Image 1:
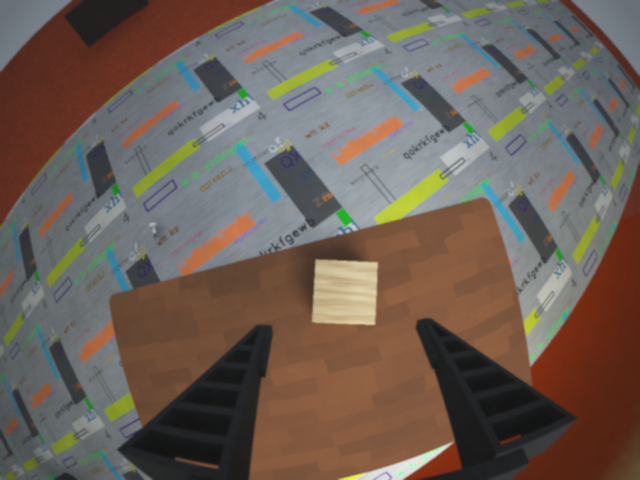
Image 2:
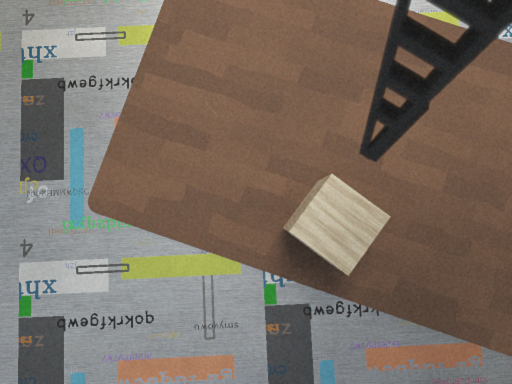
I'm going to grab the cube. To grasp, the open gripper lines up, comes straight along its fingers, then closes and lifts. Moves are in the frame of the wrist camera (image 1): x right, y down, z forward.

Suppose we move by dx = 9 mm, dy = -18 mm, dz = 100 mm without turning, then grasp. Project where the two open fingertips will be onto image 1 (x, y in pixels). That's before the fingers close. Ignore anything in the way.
(306, 265) and (385, 263)

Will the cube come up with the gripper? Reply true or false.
true

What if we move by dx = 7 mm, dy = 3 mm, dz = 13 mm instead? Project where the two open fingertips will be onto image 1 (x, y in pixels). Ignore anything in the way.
(292, 327) and (421, 321)

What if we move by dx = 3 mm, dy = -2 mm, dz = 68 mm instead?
(293, 294) and (386, 291)

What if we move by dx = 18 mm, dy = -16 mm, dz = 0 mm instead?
(316, 292) and (455, 285)

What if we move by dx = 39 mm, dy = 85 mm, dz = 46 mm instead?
(348, 424) and (435, 414)
